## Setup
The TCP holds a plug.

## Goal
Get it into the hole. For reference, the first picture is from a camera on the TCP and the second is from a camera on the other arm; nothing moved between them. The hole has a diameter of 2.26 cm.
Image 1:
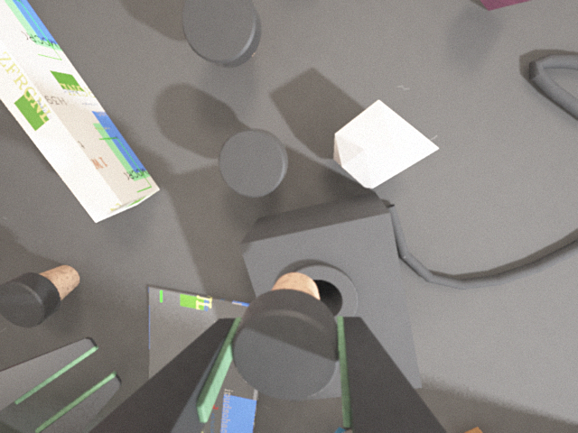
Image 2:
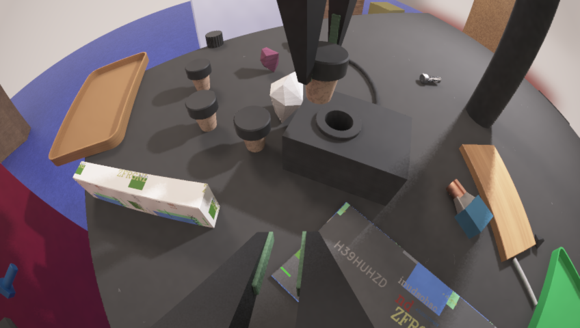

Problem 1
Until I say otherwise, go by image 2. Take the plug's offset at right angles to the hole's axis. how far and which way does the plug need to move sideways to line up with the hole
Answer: 18.1 mm right
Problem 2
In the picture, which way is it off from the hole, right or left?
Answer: left
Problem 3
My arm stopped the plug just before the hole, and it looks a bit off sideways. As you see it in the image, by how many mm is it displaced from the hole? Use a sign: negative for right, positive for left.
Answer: +18.1 mm
